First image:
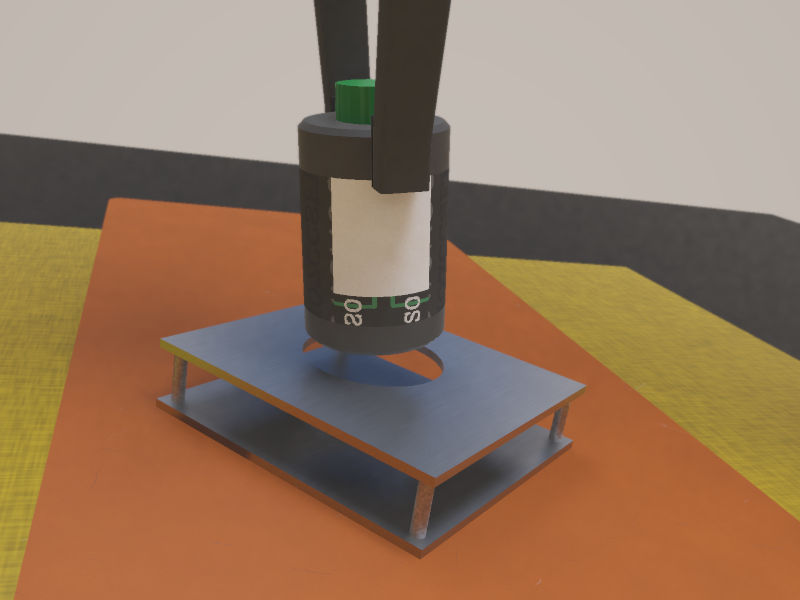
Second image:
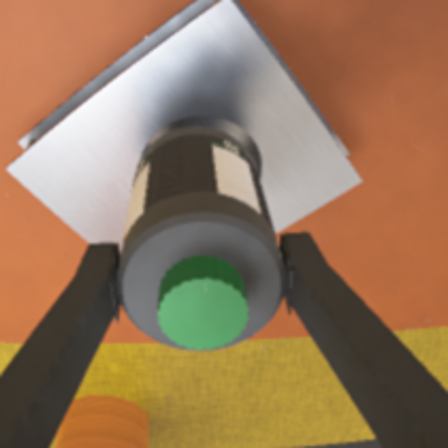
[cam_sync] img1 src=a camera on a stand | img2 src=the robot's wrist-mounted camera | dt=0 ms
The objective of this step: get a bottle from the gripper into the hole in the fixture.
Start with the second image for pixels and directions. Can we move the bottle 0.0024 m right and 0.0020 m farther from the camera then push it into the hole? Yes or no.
No. Swing the bottle's back end 9° farther from the camera, pivoting on its leading end. Then make that move, and push it straight in.
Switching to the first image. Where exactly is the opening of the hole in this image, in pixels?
[373, 356]
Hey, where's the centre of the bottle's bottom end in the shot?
[374, 328]
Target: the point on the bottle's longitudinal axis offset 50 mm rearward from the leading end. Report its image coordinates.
[374, 197]
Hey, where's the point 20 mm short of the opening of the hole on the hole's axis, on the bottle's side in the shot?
[381, 306]
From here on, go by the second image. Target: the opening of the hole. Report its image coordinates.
[201, 171]
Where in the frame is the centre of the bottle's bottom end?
[196, 183]
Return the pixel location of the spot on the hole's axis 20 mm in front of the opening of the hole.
[202, 197]
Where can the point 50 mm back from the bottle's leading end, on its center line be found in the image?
[199, 245]
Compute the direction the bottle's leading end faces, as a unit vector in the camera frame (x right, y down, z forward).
[-0.05, -0.47, 0.88]
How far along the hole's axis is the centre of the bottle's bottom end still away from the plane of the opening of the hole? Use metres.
0.0121 m
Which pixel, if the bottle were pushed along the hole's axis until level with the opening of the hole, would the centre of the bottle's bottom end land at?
[195, 167]
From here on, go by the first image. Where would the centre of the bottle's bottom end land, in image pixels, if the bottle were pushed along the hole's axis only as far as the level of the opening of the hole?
[370, 358]
